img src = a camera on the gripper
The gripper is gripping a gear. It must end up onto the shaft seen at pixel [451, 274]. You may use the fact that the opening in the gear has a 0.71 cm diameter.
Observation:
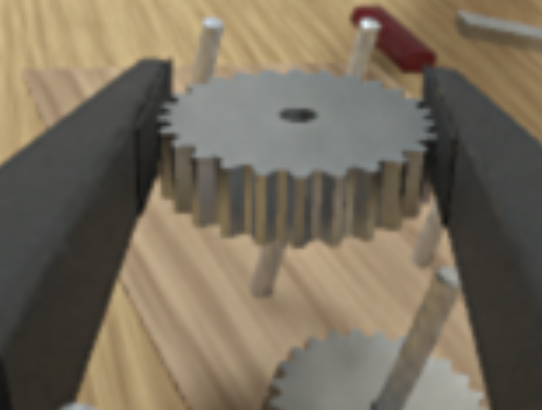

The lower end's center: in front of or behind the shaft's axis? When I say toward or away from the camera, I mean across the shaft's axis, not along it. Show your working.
Lower end at [295, 178], shaft at [451, 274]
Gap along the axis ≈ 7.0 mm
Pushed straight on, it lands at [286, 208]
Its miss has a component of 5.5 px away from the viewer
Scale that way ≈ 2.98 px/mm
Offset = 5.5 / 2.98 = 1.8 mm
Answer: Behind
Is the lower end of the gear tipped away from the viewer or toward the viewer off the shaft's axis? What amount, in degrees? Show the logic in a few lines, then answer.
Lower end at [295, 178]
10 mm back along its center line: [297, 128]
If it were straight, that would be at [309, 132]
The difference has a component of 1.2 px away from the viewer
At about 2.69 px/mm, that's 1.2 / 2.69 = 0.4 mm
Its top leans asin(0.4 / 10) = 2° that way, so its lower end points toward the viewer
Answer: Toward, 2 degrees
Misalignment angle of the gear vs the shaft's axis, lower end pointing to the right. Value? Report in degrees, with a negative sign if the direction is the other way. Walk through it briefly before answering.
Lower end at [295, 178]
10 mm back along its center line: [297, 128]
If it were straight, that would be at [309, 132]
The difference has a component of 12.7 px to the left
At about 5.5 px/mm, that's 12.7 / 5.5 = 2.3 mm
Its top leans asin(2.3 / 10) = 13° that way, so its lower end points to the right
Answer: +13
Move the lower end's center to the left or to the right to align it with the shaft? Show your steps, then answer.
Lower end at [295, 178], shaft at [451, 274]
Gap along the axis ≈ 7.0 mm
Pushed straight on, it lands at [286, 208]
Its miss has a component of 177.6 px to the left
Scale that way ≈ 5.32 px/mm
Offset = 177.6 / 5.32 = 33.4 mm
Answer: Right
